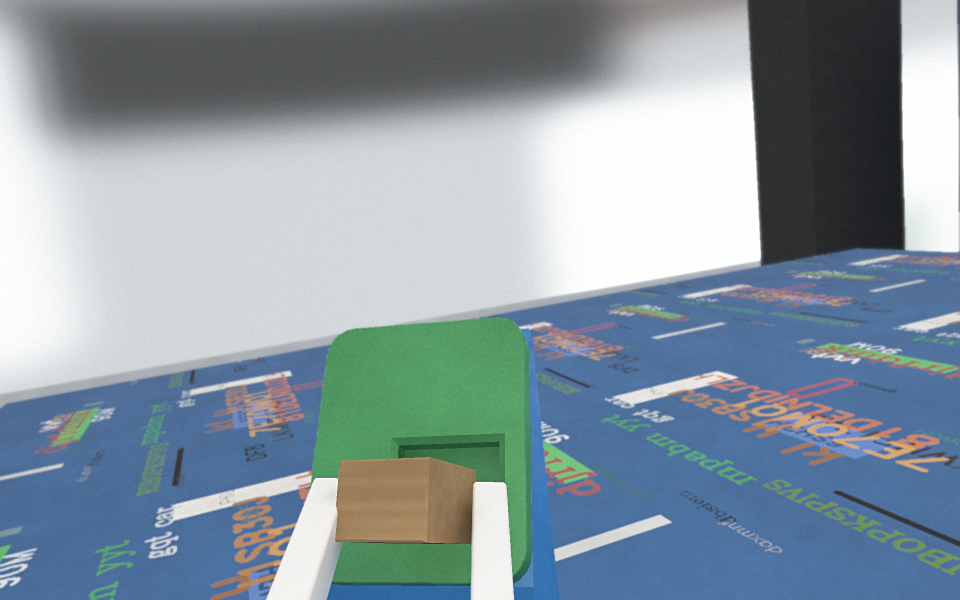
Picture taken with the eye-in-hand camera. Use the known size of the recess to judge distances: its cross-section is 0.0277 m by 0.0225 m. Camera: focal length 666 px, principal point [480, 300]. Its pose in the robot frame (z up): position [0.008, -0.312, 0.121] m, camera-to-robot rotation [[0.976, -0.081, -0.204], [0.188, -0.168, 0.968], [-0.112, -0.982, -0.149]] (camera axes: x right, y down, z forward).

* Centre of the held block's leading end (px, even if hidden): [434, 507]
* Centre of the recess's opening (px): [444, 485]
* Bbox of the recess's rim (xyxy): [389, 439, 498, 532]
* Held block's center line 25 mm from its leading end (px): [381, 499]
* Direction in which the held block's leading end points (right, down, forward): [0.38, 0.33, 0.87]
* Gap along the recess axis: 9.2 mm
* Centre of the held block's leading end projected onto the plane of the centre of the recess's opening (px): [444, 513]
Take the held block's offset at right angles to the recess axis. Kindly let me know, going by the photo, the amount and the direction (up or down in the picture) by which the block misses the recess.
Down, 6.8 mm
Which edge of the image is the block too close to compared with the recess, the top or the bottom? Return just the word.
bottom
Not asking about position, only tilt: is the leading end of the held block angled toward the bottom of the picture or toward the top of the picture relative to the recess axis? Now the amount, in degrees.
Up, 5°
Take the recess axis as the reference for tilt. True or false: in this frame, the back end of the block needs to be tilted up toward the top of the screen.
True
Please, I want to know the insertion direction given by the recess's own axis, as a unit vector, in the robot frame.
[0.00, 0.81, -0.58]
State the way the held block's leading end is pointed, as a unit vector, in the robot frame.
[0.16, 0.85, -0.50]
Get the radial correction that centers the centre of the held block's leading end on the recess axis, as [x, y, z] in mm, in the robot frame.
[-0.2, 3.9, 5.5]
